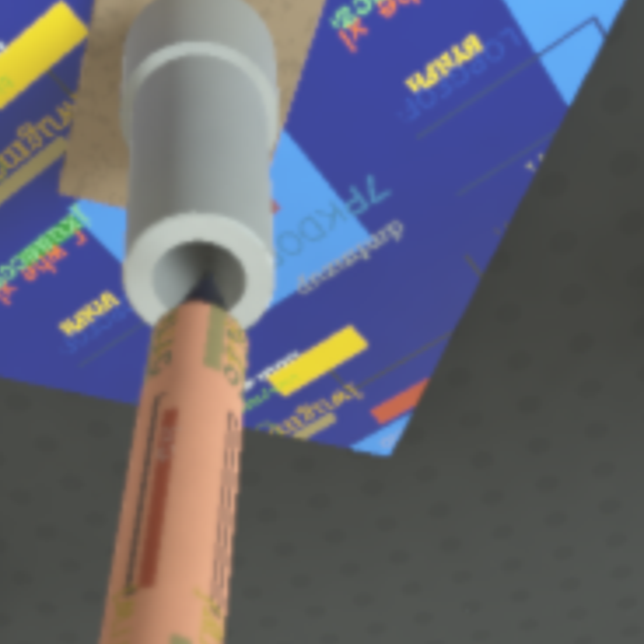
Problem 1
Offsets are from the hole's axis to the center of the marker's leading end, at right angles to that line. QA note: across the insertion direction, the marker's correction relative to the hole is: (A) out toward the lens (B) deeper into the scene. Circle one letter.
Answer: B
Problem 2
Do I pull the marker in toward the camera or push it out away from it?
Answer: Push it out away from the camera, 8.9 mm.
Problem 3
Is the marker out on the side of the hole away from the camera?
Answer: No
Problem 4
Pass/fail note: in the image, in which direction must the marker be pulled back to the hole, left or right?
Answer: Left
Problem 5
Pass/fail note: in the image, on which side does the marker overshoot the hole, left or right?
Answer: Right
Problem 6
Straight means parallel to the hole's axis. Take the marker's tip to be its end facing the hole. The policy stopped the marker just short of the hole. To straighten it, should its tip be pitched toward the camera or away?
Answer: Its tip should be pitched toward the camera.
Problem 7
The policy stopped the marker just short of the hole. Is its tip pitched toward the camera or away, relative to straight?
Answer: Its tip is pitched away from the camera.
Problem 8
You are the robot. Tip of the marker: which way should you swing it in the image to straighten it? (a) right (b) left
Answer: b
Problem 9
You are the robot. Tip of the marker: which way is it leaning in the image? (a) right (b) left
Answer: a
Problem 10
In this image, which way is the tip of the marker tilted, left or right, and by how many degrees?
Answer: Right, 4 degrees
